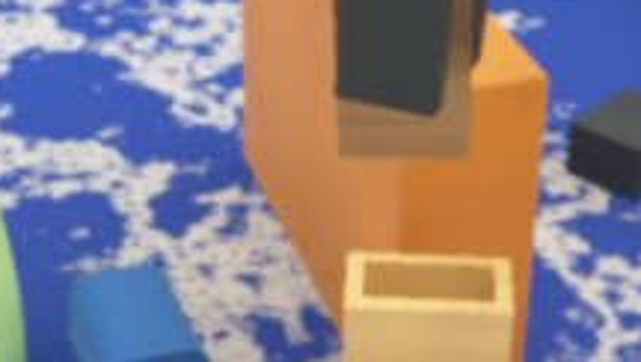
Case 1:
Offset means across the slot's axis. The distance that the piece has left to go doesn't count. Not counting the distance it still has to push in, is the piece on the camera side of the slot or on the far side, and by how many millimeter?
On the camera side, 1.6 mm.
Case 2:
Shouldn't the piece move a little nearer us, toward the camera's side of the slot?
No
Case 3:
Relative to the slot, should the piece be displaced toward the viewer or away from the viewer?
Away from the viewer
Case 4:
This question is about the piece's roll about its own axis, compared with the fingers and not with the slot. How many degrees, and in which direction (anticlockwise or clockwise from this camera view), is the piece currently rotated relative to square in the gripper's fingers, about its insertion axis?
17°, anticlockwise
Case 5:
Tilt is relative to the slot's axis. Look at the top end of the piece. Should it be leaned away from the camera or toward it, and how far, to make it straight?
Away from the camera, 5 degrees
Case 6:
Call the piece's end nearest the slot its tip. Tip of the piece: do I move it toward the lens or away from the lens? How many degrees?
Toward the lens, 5°
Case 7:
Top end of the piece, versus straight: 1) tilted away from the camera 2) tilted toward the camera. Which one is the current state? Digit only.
2
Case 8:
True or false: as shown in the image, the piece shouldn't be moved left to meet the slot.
True
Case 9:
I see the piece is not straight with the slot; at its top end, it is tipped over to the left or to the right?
It is tipped to the left.
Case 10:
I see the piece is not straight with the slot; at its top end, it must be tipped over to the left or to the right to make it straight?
It must be tipped to the right.
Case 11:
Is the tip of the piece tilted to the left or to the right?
The tip is tilted to the right.
